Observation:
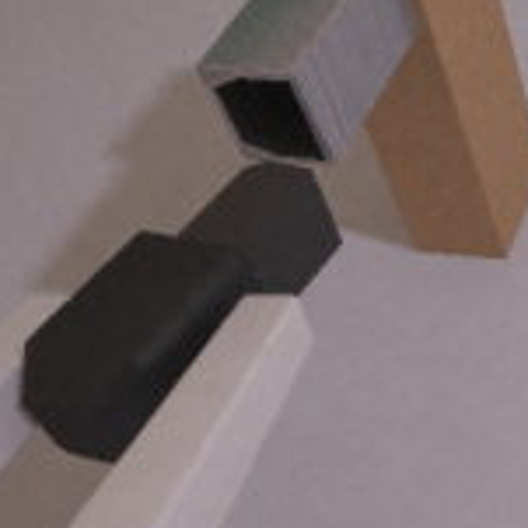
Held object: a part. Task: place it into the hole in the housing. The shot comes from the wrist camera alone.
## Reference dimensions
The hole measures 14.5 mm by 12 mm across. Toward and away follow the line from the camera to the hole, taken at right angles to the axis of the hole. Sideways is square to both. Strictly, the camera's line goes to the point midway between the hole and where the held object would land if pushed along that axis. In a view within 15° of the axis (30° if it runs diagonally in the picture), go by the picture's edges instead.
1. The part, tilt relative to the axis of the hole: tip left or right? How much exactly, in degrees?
8° right
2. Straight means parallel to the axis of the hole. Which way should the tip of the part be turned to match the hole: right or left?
Left
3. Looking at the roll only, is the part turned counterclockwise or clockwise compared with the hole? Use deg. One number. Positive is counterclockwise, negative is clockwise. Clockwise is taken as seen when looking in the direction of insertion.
0
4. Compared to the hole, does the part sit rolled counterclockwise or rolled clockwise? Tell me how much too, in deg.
0°
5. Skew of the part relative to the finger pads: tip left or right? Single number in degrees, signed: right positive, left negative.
14
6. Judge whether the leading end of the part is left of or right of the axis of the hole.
right
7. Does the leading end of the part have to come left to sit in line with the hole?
yes
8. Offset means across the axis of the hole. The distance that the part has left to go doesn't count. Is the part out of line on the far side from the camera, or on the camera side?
On the far side from the camera, 2.8 mm.
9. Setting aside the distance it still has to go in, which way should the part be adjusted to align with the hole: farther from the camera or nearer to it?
Nearer
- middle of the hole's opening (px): [268, 119]
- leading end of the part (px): [293, 199]
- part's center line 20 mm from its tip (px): [204, 296]
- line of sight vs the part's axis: 56°
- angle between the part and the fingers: 16°
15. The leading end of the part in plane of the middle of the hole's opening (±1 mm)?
no
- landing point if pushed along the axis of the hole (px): [317, 161]
